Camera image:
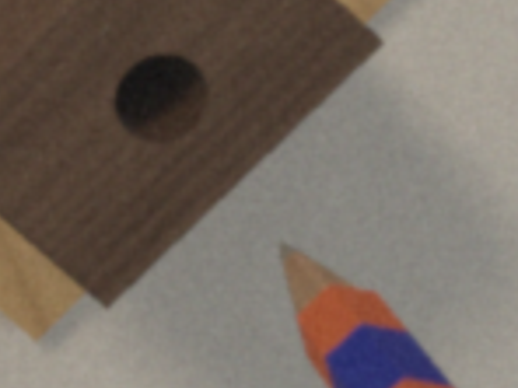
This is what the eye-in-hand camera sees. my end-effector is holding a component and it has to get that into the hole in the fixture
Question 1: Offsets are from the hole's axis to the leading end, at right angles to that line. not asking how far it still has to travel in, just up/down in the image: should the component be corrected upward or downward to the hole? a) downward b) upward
b
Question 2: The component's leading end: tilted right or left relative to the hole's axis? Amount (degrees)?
0°
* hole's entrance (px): (161, 98)
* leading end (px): (282, 246)
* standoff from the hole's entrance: 31 mm
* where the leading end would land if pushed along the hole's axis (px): (190, 130)
